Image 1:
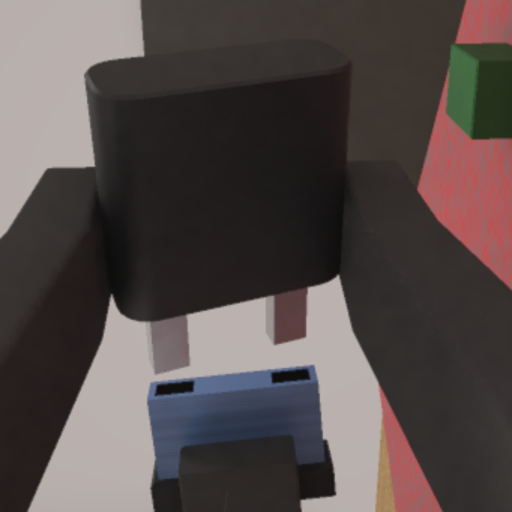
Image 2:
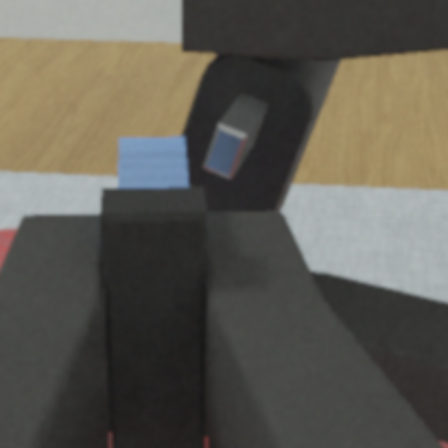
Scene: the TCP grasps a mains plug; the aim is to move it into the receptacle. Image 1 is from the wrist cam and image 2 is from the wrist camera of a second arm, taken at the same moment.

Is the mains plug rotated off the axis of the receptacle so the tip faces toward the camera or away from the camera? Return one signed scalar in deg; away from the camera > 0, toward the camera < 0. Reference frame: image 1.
+16

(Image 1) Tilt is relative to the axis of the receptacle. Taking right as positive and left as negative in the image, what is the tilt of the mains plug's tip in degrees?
-4°

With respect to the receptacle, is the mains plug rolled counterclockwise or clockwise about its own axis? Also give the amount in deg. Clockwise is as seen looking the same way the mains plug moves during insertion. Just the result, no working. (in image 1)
18 deg counterclockwise

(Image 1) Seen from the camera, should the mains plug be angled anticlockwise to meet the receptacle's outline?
No

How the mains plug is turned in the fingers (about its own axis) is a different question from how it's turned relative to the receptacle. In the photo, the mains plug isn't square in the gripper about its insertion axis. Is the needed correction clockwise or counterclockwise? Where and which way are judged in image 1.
Clockwise

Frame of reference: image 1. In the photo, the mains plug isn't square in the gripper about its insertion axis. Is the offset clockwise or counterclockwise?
Counterclockwise

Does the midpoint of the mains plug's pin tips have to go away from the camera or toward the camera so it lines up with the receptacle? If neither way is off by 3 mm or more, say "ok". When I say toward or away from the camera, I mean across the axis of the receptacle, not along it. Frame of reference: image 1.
away

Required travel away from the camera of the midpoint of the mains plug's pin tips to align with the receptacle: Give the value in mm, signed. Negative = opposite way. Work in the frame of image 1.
+5.7

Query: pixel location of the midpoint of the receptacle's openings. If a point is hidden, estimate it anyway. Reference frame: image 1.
[232, 382]

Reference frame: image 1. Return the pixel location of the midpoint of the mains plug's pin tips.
[229, 351]

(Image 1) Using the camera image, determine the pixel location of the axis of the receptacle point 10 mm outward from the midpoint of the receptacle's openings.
[227, 333]

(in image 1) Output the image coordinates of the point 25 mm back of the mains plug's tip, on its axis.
[225, 230]

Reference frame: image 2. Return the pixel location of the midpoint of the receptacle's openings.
[154, 258]

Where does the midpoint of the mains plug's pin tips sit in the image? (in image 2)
[197, 227]

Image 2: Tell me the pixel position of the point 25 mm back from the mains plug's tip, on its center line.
[235, 167]

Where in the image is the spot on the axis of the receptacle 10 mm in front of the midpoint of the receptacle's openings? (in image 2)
[153, 222]

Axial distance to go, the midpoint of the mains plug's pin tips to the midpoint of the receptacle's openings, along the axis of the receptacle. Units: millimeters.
8.9 mm

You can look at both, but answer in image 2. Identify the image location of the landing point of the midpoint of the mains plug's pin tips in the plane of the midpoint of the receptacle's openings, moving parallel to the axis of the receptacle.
[200, 259]

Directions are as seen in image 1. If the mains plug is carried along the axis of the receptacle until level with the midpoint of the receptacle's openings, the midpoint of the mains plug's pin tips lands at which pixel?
[234, 395]

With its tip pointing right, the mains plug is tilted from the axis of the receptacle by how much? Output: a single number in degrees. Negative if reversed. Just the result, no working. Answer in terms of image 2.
-15

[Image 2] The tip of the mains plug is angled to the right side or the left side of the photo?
It is angled to the left side.

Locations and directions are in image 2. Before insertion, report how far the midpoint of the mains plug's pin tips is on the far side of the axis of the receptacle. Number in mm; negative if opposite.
+0.5
